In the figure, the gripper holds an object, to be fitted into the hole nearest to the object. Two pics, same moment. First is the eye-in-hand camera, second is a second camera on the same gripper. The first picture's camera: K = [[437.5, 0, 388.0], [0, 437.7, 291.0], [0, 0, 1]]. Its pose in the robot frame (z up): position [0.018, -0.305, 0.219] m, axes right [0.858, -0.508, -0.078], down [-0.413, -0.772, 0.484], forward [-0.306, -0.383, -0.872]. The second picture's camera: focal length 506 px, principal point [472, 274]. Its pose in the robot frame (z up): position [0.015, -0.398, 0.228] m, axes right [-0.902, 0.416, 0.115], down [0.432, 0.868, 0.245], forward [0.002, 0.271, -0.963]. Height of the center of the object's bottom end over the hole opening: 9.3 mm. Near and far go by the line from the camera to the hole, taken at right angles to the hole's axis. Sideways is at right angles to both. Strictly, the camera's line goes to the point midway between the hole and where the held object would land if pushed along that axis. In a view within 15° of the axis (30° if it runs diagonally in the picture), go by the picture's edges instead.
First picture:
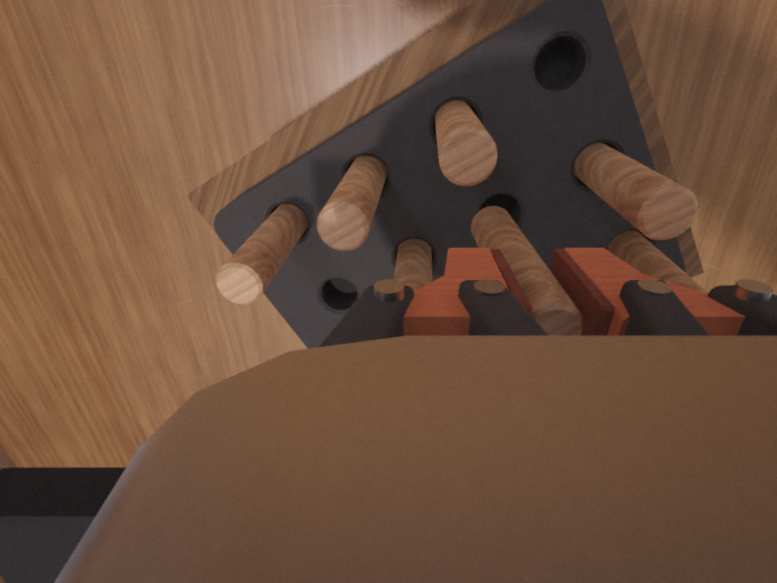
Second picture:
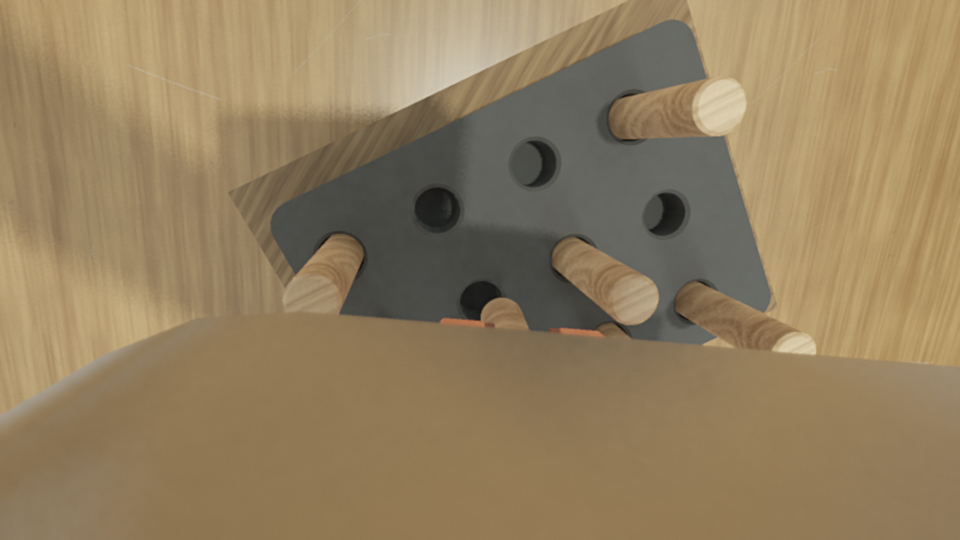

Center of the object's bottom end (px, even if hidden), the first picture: [490, 224]
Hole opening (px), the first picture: [500, 215]
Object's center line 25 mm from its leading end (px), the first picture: [513, 264]
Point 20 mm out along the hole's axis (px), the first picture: [511, 242]
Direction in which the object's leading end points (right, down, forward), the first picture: [0.00, -0.49, 0.87]
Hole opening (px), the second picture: [482, 303]
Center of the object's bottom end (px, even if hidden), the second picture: [501, 316]
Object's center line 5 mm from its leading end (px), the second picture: [503, 323]
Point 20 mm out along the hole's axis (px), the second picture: [493, 328]
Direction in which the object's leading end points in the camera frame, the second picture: [-0.04, -0.24, 0.97]
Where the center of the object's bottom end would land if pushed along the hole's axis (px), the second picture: [495, 306]
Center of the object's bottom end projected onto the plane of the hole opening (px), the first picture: [486, 213]
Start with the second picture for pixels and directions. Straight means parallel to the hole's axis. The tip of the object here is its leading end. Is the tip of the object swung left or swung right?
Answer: It's swung right.
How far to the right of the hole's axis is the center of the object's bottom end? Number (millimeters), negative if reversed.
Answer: 3.0
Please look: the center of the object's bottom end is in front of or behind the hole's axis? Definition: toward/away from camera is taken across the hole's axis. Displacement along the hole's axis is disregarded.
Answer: Behind
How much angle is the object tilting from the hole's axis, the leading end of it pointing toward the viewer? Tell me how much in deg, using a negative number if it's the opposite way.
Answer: -2
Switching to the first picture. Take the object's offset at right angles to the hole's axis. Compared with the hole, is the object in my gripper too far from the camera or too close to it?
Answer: It's too close to the camera.
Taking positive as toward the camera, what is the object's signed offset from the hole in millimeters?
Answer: +2.3 mm
